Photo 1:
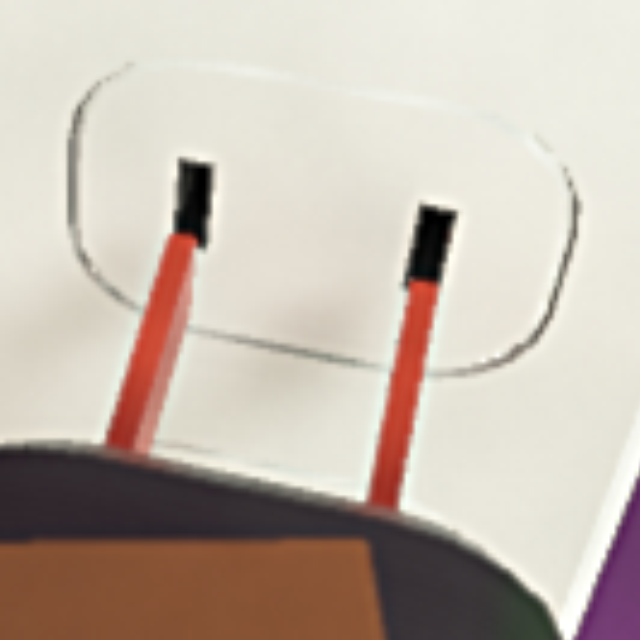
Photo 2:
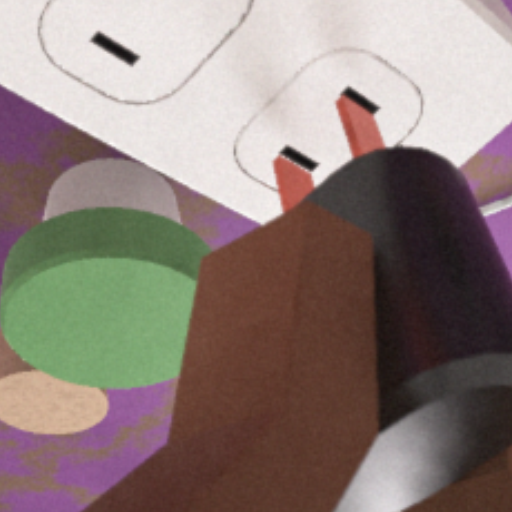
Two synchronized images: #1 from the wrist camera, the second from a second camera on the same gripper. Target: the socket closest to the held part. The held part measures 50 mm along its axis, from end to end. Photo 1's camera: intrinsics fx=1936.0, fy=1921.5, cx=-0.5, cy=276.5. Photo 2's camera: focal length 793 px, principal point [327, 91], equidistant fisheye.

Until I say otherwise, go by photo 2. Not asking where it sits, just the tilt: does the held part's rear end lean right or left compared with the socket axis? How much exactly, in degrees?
Left, 1°
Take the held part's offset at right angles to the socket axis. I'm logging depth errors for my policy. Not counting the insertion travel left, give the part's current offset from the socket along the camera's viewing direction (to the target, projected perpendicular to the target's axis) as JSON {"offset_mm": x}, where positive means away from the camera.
{"offset_mm": -1.7}
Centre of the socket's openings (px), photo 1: [309, 227]
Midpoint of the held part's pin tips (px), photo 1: [298, 292]
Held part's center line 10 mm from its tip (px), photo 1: [261, 439]
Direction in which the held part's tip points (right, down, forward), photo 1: [0.28, -0.73, 0.62]
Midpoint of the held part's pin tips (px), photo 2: [322, 137]
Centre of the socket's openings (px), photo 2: [329, 130]
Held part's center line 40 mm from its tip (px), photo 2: [392, 379]
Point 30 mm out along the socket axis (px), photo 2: [381, 293]
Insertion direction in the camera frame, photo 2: [-0.20, -0.59, 0.78]
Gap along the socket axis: 2.8 mm
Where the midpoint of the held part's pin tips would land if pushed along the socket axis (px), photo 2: [318, 124]
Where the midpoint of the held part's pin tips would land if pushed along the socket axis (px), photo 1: [307, 254]
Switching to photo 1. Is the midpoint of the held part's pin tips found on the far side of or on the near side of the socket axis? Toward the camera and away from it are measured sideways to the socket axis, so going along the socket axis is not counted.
Far side
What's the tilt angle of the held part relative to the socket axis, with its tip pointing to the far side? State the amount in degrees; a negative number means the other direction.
-1
